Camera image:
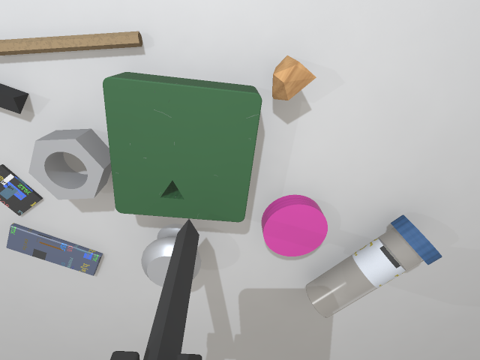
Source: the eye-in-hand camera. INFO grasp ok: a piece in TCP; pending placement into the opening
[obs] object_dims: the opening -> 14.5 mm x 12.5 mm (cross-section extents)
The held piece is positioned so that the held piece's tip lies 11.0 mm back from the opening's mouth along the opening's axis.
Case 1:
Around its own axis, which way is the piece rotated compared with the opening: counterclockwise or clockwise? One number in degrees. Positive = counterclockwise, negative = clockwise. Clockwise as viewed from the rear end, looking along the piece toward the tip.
0.0
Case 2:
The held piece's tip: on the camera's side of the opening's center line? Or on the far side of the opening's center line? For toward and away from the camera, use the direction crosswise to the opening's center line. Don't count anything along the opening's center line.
far side
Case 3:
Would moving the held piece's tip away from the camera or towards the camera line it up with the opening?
towards
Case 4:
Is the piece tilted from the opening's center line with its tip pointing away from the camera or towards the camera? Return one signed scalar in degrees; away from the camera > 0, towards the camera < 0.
0.0
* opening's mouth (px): (172, 192)
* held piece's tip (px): (188, 228)
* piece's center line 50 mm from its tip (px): (173, 300)
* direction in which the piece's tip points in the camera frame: [-0.02, -0.45, 0.89]
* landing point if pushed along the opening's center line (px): (190, 218)
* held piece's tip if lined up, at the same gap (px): (168, 202)
